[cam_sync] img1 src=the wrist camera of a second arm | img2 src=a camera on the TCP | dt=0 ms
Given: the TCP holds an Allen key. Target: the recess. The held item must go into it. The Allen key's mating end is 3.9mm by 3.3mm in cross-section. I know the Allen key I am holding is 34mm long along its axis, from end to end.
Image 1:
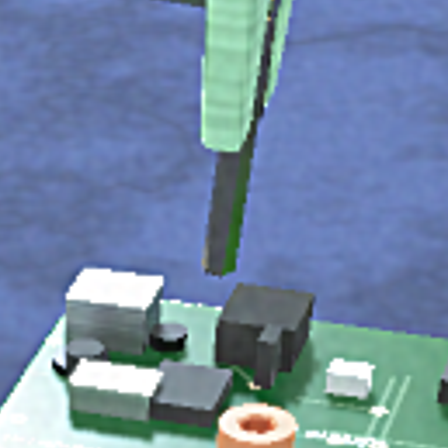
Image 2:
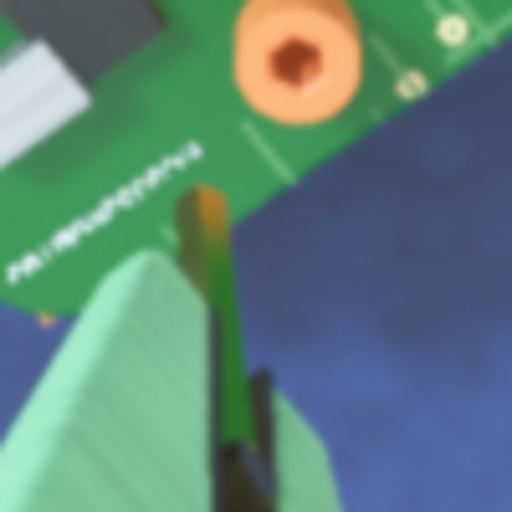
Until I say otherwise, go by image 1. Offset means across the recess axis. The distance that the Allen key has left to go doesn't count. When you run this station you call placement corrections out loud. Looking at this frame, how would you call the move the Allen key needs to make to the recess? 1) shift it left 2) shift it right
2
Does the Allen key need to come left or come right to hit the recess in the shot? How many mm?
Right, 6 mm
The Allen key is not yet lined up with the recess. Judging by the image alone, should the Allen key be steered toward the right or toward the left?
Toward the right
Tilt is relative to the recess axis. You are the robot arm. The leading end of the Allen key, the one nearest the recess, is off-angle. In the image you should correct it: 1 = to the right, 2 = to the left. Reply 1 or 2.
1
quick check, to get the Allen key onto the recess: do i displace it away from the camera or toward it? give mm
toward the camera, 3 mm
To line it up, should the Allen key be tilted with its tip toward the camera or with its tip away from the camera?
Tilt it 3.6° with its tip toward the camera.
